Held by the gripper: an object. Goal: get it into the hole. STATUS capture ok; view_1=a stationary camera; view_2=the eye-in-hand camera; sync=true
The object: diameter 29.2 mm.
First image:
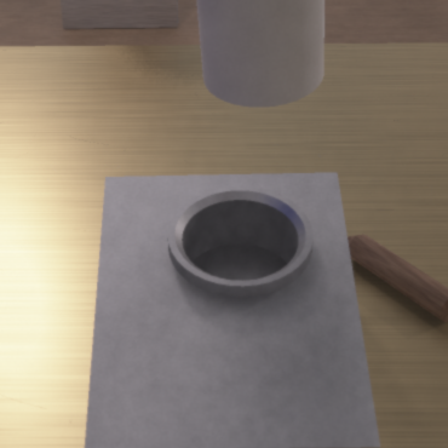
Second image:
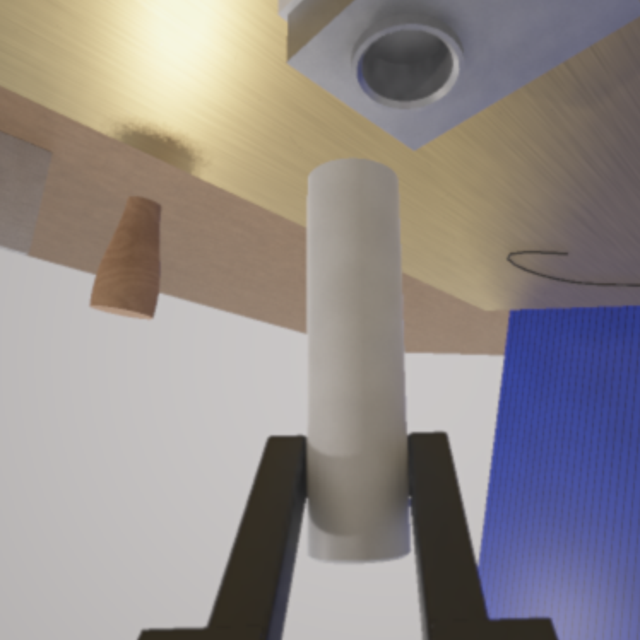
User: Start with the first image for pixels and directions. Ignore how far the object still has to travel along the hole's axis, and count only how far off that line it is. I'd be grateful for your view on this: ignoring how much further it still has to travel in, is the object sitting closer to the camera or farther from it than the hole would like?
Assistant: farther

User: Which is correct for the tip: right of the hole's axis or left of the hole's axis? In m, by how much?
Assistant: Right, 0.0046 m

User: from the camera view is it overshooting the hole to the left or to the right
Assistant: to the right

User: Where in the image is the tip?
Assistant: (263, 73)

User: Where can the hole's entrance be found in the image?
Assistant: (240, 233)

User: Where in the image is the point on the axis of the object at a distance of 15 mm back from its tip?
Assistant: (261, 17)

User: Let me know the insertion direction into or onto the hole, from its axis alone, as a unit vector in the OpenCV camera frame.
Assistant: [0.02, 0.69, 0.73]

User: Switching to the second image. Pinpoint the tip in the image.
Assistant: (353, 183)

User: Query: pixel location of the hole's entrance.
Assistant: (407, 72)

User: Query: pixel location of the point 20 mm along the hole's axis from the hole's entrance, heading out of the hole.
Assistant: (409, 124)

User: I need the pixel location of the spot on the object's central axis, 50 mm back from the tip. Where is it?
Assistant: (355, 333)

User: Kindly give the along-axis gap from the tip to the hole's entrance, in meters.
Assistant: 0.0344 m

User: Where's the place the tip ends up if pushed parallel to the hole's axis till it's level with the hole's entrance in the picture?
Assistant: (352, 95)

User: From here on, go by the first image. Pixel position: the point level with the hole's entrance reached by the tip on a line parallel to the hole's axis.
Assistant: (259, 182)

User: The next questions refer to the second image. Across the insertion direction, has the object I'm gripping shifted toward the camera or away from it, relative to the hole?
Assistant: It has shifted away from the camera.

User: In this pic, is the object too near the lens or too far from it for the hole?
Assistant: Too far
